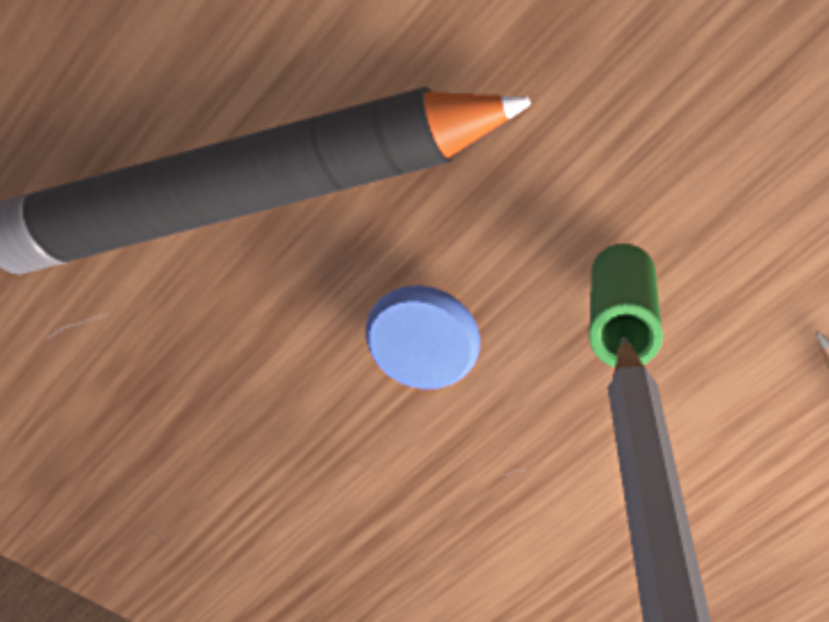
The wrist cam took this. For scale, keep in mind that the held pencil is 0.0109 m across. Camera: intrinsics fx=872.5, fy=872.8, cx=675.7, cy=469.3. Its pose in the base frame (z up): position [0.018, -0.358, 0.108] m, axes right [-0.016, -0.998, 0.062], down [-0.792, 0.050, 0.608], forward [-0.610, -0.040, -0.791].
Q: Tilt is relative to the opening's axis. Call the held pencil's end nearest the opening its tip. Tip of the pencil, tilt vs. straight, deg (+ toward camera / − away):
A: 4°

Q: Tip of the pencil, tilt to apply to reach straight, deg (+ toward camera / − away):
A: -4°

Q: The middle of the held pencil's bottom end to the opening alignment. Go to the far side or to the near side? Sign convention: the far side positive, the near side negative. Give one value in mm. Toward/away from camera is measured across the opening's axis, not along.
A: 0.6

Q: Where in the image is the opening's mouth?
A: (625, 337)

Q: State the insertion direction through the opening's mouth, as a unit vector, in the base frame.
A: [0.00, 0.00, -1.00]

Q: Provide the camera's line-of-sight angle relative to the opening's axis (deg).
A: 29

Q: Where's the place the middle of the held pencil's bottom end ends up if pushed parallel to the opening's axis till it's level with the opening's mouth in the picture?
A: (623, 335)

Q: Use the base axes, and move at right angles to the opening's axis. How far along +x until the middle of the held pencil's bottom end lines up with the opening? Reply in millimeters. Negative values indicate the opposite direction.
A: -0.6

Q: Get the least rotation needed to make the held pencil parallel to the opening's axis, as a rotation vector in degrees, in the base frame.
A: [-5, 4, 0]

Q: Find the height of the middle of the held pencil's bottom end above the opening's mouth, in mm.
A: 1.5

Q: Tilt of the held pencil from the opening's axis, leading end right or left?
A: left

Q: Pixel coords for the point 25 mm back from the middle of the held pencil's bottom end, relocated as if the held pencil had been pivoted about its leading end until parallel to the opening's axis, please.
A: (625, 397)

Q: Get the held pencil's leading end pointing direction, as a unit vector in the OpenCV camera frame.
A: [-0.15, -0.65, 0.74]

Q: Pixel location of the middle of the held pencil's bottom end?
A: (623, 338)
